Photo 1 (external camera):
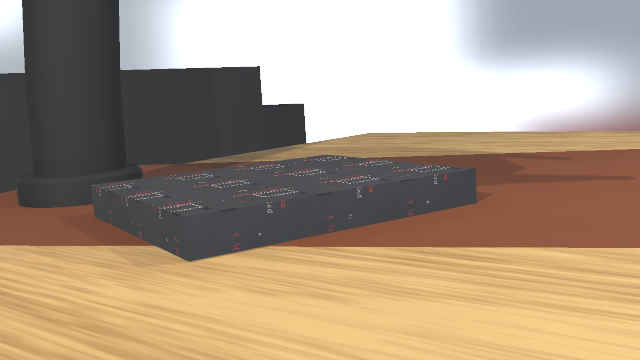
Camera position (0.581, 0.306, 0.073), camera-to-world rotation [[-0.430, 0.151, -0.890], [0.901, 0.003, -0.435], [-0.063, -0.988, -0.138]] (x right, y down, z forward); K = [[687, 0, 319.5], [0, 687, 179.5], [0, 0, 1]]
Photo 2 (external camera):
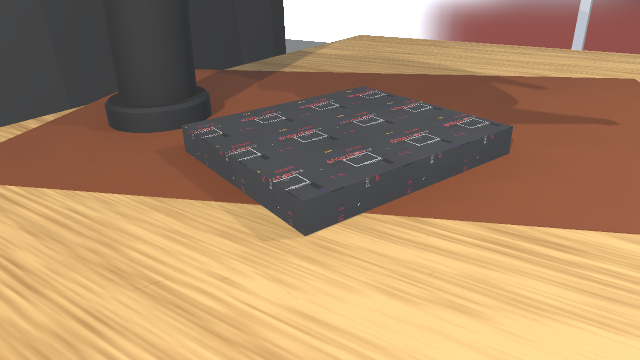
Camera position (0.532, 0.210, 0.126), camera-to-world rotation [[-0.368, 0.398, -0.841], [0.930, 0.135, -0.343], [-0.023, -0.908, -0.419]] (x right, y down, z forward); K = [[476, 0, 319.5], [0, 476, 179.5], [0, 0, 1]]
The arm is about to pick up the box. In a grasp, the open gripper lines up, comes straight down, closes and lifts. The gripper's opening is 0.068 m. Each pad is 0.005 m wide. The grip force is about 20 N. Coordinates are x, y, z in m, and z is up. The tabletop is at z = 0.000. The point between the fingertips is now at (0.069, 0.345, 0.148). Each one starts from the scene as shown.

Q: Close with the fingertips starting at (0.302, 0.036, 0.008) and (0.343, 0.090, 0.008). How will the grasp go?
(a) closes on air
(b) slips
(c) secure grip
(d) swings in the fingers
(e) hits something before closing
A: a

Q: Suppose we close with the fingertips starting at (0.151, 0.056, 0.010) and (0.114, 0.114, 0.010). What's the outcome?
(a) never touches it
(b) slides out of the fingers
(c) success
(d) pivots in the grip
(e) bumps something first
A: b

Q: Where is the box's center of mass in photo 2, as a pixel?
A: (342, 139)
